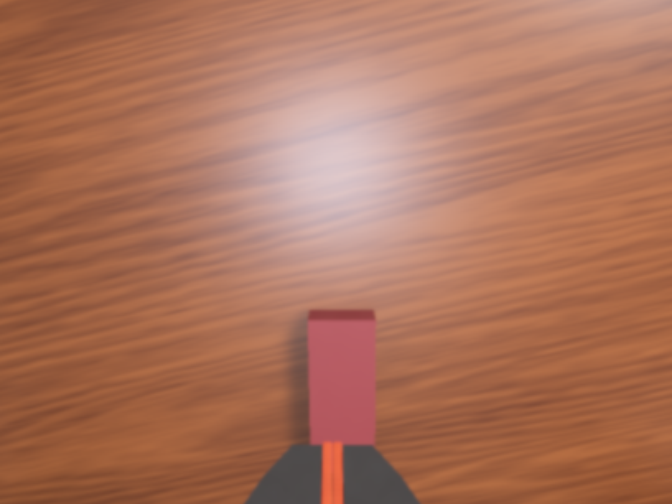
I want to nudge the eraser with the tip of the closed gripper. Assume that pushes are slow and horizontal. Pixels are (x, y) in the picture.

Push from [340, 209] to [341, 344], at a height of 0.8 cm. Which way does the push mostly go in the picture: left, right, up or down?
down

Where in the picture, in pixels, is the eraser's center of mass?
[342, 391]

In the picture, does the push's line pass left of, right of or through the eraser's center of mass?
Through it

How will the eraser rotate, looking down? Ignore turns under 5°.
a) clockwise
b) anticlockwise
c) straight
c
